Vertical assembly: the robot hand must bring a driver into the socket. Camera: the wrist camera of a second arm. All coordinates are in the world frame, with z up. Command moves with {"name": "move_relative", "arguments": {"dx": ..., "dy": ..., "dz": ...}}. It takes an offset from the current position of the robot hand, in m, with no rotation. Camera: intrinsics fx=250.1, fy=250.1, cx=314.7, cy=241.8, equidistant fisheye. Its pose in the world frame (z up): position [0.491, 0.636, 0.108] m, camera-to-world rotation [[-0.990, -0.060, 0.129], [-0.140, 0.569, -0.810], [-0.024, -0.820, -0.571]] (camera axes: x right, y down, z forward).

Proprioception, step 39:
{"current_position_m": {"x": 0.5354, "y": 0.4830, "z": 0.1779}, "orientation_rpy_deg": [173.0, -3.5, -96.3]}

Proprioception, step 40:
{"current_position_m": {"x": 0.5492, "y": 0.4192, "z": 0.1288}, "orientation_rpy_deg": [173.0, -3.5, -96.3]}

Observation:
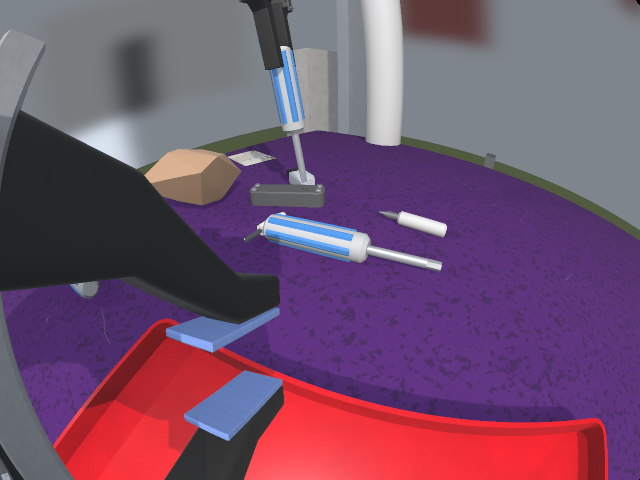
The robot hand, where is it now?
{"x": 0.5492, "y": 0.4192, "z": 0.1288}
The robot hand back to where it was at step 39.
{"name": "move_relative", "arguments": {"dx": -0.0138, "dy": 0.0638, "dz": 0.0491}}
